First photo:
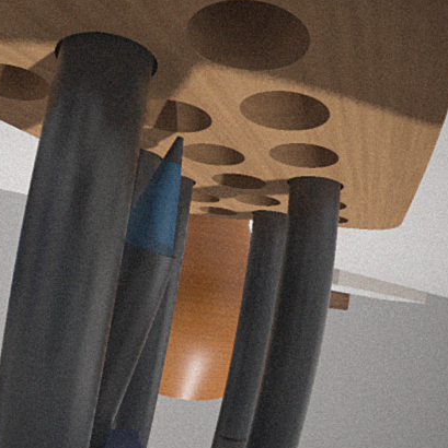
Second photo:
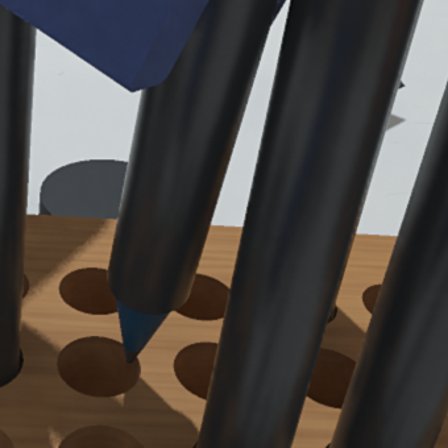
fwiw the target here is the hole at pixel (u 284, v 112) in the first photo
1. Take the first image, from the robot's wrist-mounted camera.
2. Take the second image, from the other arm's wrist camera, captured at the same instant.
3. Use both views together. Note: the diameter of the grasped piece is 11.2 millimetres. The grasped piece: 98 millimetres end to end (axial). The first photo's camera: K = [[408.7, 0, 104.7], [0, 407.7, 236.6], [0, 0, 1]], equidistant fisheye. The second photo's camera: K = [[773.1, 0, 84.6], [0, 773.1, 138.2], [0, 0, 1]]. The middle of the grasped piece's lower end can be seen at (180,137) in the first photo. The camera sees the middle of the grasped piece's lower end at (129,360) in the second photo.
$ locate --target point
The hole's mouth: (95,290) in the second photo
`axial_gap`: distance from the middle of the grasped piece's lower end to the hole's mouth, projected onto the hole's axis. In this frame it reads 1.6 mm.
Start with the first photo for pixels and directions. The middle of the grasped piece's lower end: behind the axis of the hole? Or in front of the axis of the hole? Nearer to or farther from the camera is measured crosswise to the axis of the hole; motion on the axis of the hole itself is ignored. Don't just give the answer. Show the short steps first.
The first photo: leading end at (180,137), hole at (284,112)
The second photo: leading end at (129,360), hole at (95,290)
Let g be the gap along the axis, d the offset away from the first photo's camera, and s the offset to the right in the first photo
s ≈ -15.0 mm
In the first photo it looks 4.8 mm out along the axis: 0.9 g + 0.42 d + 0.06 s = 4.8
In the second photo it looks 6.0 mm across the axis (right is positive): 0.96 d + 0.27 s = 6.0
Solving: g = 1.4 mm, d = 10.5 mm
Answer: Behind
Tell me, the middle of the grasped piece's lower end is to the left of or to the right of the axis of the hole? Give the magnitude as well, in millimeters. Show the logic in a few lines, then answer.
Leading end at (180,137), hole at (284,112)
Gap along the axis ≈ 1.6 mm
Pushed straight in, it lands at (181,128)
Its miss has a component of 101.3 px to the left
Scale that way ≈ 6.78 px/mm
Offset = 101.3 / 6.78 = 14.9 mm
Answer: Left, 14.9 mm
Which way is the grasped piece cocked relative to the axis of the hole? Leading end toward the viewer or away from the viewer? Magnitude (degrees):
Toward, 6 degrees
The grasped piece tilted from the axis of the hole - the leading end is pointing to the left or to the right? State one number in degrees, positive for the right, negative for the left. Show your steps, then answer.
Leading end at (180,137)
30 mm back along its center line: (118,314)
If it were straight, that would be at (151,326)
The difference has a component of 37.4 px to the left
At about 6.32 px/mm, that's 37.4 / 6.32 = 5.9 mm
Its rear end leans asin(5.9 / 30) = 11° that way, so its leading end points to the right
Answer: 11
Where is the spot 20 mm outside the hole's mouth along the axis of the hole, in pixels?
(272,261)
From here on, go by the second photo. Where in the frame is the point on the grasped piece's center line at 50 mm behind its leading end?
(196,87)
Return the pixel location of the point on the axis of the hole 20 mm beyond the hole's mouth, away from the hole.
(106,188)
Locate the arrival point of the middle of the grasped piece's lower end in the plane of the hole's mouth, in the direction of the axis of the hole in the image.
(128,368)
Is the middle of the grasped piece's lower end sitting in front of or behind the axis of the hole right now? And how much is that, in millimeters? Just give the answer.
In front, 17.0 mm
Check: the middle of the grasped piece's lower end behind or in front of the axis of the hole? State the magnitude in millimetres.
In front, 17.0 mm
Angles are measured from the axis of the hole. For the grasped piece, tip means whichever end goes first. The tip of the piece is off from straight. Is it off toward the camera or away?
away
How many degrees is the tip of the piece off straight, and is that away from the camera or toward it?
12°, away from the camera
